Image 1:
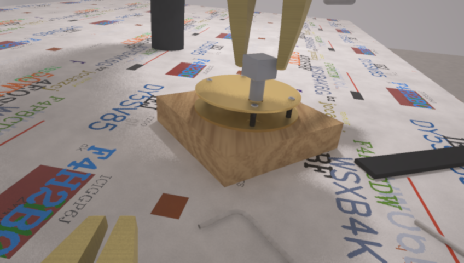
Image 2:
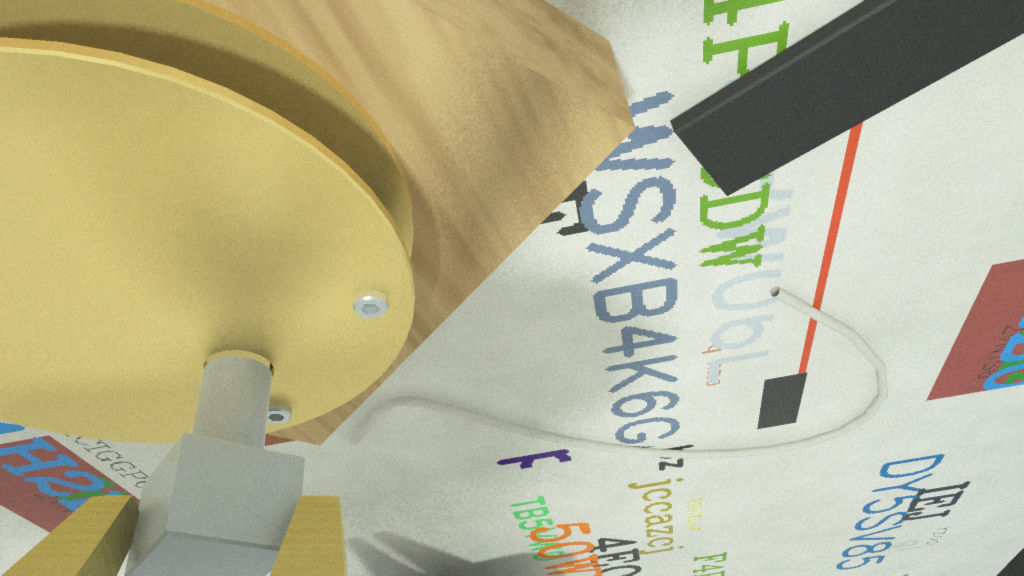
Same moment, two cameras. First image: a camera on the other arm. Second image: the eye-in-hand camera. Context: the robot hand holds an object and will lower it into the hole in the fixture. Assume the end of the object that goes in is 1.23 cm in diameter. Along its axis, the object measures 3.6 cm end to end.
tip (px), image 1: [255, 98]
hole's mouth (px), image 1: [255, 100]
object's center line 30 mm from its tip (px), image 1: [260, 63]
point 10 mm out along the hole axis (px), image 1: [257, 88]
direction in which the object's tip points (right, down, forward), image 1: [-0.08, 0.89, 0.45]
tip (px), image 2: [238, 374]
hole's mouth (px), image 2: [239, 369]
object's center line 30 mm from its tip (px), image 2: [215, 531]
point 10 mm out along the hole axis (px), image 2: [232, 416]
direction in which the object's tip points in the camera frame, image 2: [-0.10, -0.78, 0.62]
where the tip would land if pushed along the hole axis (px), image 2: [238, 369]
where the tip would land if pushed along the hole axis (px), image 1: [255, 100]
